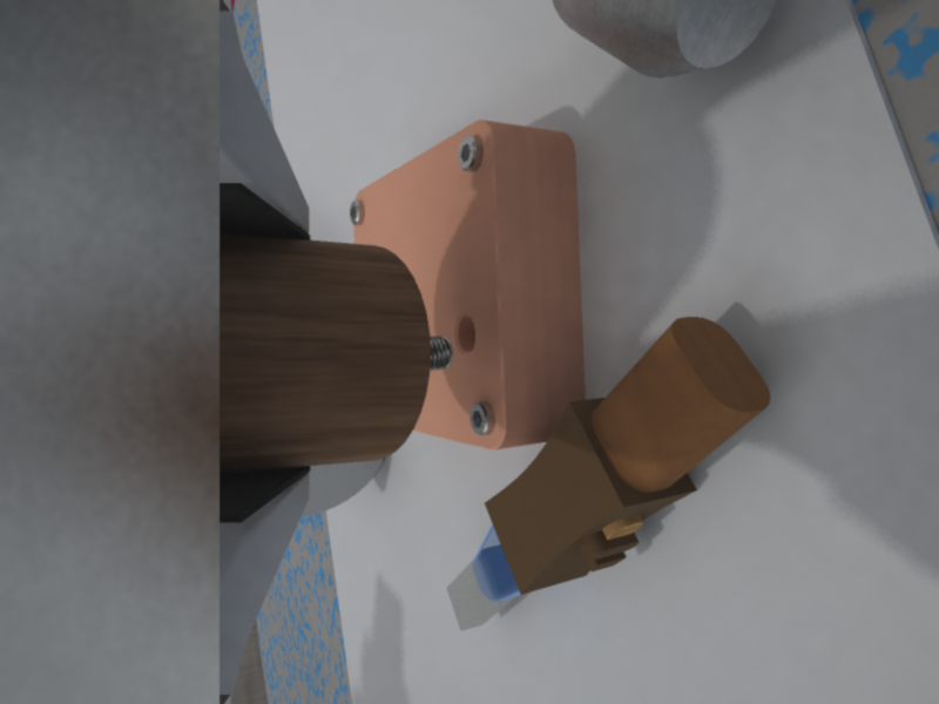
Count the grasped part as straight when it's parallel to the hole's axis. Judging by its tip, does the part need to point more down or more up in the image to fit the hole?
up
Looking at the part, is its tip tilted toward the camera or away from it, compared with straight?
away
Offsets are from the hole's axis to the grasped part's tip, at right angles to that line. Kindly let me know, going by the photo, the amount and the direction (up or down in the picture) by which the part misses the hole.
Down, 3.1 mm
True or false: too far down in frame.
True
